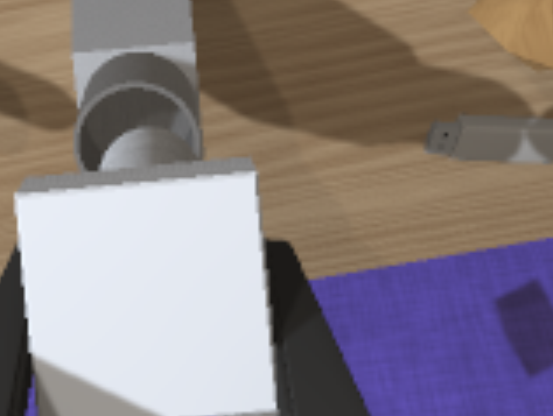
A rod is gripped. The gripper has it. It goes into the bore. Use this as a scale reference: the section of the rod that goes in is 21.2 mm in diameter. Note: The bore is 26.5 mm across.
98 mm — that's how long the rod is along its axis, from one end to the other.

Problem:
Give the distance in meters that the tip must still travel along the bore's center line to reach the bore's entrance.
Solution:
Unclear from this far: about 0.0030 to 0.0310 m. A closer look would settle it.
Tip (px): (150, 177)
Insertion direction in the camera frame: [0.01, -0.19, 0.98]
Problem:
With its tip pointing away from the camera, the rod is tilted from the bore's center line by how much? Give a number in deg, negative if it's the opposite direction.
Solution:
9
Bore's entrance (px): (136, 143)
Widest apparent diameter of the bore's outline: 116 px
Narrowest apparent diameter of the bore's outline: 110 px
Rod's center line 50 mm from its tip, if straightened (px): (147, 271)
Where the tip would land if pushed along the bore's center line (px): (151, 143)
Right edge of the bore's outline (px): (194, 146)
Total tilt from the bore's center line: 9°
